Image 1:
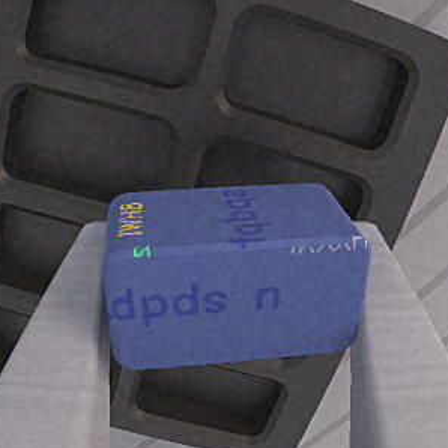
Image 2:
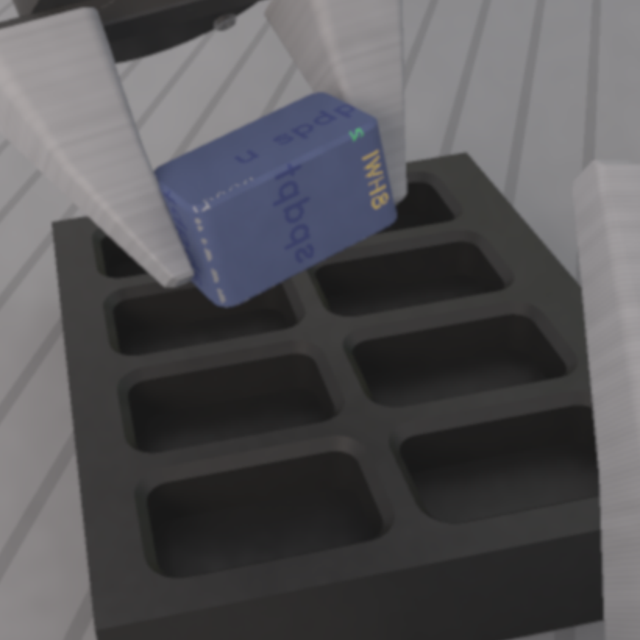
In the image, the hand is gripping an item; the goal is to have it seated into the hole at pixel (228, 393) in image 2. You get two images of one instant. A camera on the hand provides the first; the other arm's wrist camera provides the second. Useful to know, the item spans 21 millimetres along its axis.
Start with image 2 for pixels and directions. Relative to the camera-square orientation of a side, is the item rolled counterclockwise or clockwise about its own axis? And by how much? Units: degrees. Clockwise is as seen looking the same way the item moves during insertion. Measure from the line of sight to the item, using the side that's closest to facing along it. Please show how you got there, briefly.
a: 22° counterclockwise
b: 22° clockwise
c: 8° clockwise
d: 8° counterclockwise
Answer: Across its leading end, its midline runs from [202, 288] to [369, 202]
Square to the camera, that would run from [192, 269] to [383, 219]
So it's rolled about 22° counterclockwise
So: a
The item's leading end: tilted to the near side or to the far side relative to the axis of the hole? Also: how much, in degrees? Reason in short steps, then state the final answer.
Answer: If it were straight, the item would be seen about 57° from end-on
It's seen about 58° from end-on
Its tail end leans 58 - 57 = 1° to the far side, so its leading end points to the near side
So: 1° to the near side
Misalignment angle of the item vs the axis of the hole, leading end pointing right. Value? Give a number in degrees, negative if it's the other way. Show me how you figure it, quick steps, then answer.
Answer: Leading end at [287, 244]
20 mm back along its center line: [262, 152]
If it were straight, that would be at [281, 149]
The difference has a component of 19.0 px left
At about 5.67 px/mm, that's 19.0 / 5.67 = 3.4 mm
Its tail end leans asin(3.4 / 20) = 10° that way, so its leading end points right
So: 10
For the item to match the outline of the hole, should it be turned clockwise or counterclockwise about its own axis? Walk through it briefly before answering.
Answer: Across its leading end, its midline runs from [202, 288] to [369, 202]
Matched to the hole, that would run from [193, 274] to [381, 214]
So it's rolled about 17° counterclockwise
So: Clockwise
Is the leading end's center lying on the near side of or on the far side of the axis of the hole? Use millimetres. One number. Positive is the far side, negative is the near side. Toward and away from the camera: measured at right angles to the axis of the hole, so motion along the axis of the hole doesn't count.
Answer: -0.1
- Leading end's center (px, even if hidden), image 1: [221, 240]
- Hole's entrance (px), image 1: [276, 207]
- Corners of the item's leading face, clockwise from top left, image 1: [112, 196], [325, 185], [317, 279], [122, 293]
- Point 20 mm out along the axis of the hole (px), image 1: [283, 240]
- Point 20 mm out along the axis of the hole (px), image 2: [219, 314]
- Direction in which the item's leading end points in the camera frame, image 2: [0.27, 0.82, 0.50]
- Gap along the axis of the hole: 34.7 mm
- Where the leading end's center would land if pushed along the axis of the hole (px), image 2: [296, 388]
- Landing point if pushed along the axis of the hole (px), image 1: [224, 182]
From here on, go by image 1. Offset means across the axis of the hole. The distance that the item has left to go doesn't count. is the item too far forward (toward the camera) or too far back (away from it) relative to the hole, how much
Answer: too far forward, 7.5 mm
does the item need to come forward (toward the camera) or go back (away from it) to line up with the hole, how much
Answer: back, 7.5 mm
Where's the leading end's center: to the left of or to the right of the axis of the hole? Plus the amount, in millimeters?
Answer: 11.7 mm left
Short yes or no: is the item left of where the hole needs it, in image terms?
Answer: Yes
